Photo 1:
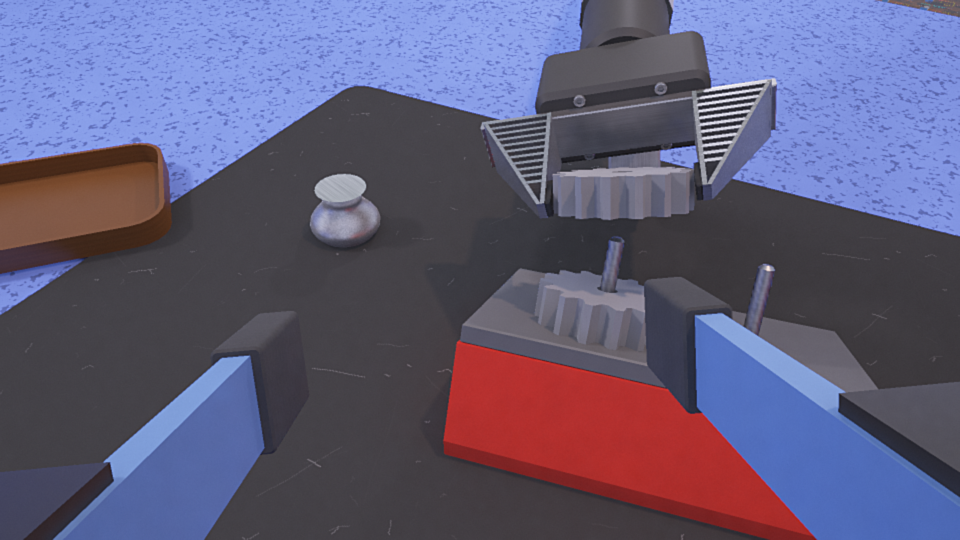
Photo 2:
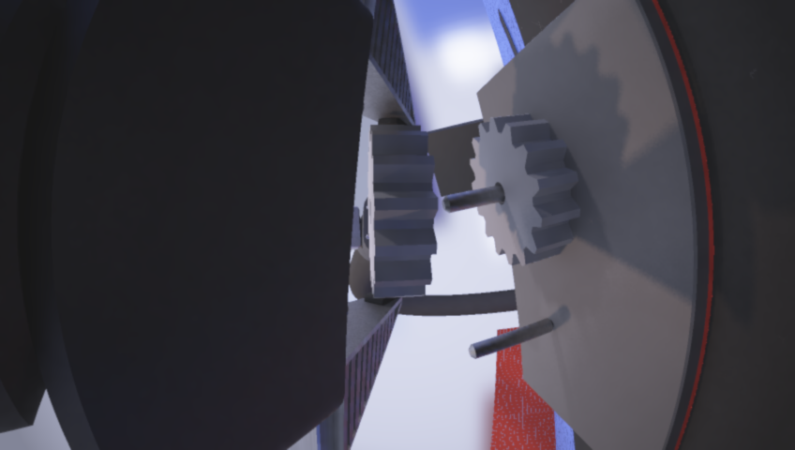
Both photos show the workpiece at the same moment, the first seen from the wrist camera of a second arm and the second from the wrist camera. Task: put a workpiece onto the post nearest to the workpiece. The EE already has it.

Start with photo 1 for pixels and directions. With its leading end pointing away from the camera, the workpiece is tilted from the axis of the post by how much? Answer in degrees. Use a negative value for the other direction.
-1
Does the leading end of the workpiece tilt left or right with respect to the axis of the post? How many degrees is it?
right, 11 degrees
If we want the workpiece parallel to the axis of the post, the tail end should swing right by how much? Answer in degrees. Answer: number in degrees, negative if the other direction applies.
11
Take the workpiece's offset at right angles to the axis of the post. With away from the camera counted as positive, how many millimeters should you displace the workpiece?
-5 mm
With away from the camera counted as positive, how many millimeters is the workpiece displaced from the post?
5 mm
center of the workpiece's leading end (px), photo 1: (622, 210)
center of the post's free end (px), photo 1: (617, 237)
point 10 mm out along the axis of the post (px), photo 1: (622, 211)
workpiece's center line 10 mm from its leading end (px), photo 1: (622, 184)
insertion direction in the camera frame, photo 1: [-0.14, 0.95, 0.26]
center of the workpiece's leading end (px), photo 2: (417, 210)
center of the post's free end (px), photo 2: (443, 205)
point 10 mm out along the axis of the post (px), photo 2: (415, 211)
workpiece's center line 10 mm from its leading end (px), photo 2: (386, 211)
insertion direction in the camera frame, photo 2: [0.97, -0.21, 0.10]
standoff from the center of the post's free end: 10 mm
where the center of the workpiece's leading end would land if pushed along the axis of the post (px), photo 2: (447, 204)
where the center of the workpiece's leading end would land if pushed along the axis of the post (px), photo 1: (617, 235)
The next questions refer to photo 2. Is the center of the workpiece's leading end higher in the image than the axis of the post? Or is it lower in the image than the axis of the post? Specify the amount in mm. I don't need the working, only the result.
0 mm
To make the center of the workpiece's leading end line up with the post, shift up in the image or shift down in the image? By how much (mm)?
0 mm
